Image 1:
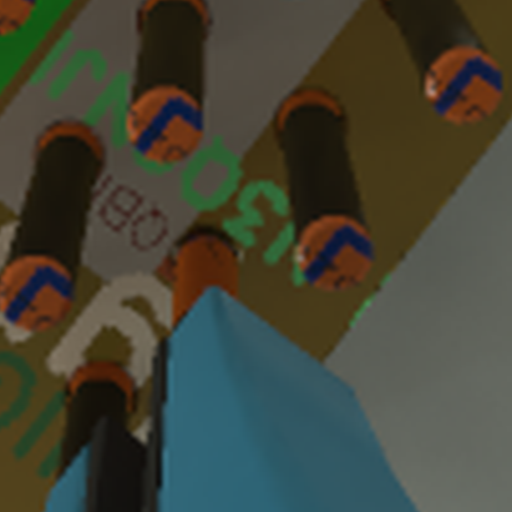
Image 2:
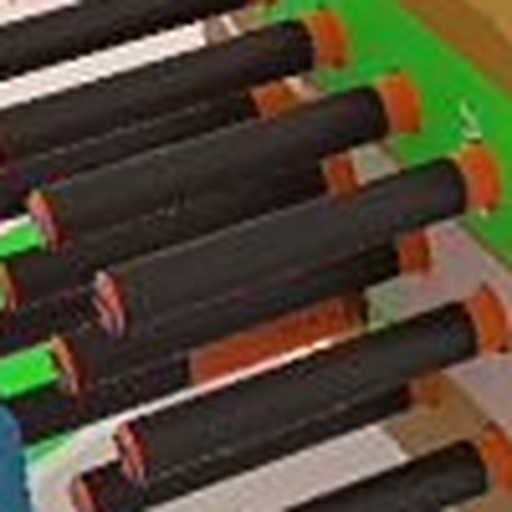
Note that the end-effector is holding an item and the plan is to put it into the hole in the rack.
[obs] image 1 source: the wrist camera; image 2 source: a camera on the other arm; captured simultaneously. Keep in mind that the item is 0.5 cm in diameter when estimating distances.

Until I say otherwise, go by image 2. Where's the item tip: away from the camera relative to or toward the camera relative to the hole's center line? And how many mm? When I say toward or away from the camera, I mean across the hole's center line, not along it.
0.0 mm

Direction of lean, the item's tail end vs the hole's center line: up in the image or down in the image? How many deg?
0°
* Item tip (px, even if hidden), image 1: [205, 264]
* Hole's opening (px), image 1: [205, 259]
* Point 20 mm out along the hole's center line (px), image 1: [205, 351]
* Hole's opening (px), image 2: [354, 299]
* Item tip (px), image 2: [344, 303]
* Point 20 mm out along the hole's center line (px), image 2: [155, 371]
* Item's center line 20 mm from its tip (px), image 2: [144, 375]
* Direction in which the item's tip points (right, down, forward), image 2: [0.86, -0.26, 0.44]
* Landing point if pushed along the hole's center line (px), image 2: [354, 299]
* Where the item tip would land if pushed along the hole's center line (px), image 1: [205, 259]

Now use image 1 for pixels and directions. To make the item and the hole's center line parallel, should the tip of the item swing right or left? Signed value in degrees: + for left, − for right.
0

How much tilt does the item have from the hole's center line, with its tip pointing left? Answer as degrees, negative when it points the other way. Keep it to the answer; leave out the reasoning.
0
